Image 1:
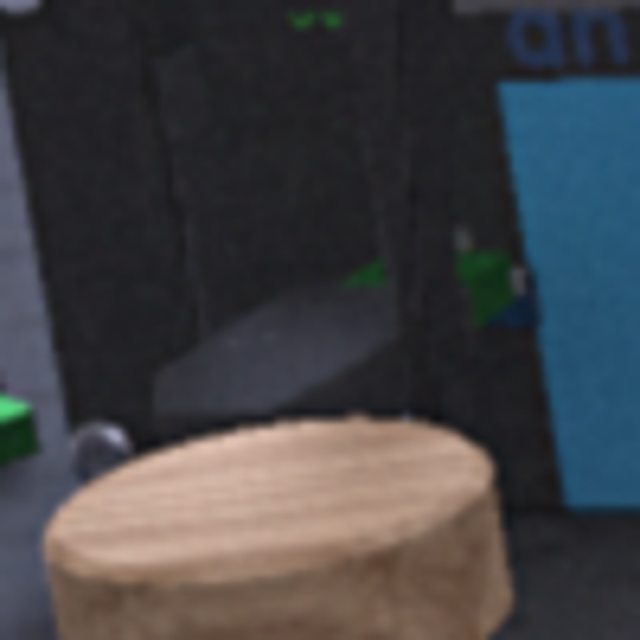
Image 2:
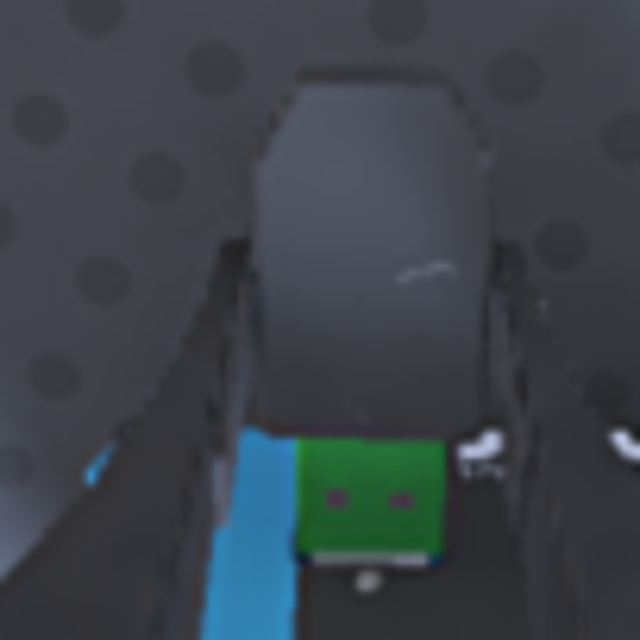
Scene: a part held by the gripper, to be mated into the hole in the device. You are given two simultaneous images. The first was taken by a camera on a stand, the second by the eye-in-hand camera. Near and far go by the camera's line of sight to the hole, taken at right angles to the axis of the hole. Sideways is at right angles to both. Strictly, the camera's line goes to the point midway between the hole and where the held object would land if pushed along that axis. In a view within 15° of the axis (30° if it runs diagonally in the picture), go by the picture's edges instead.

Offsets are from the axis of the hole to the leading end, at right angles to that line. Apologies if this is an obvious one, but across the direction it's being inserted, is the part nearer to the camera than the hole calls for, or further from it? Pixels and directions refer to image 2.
nearer

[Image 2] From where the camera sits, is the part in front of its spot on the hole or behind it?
in front
